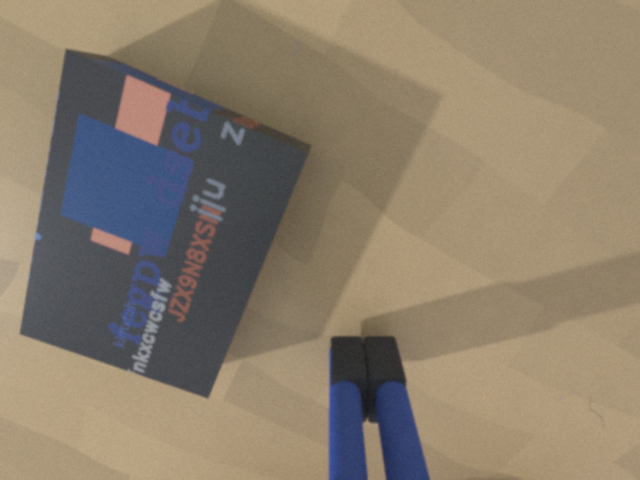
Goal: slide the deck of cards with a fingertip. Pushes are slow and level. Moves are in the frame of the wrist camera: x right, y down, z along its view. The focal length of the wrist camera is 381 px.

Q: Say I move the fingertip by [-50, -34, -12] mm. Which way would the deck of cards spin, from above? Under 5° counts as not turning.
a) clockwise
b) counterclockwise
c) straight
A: c

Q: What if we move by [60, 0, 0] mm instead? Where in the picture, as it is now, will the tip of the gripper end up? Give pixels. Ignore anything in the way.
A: [540, 357]

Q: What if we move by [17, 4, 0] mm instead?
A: [413, 368]
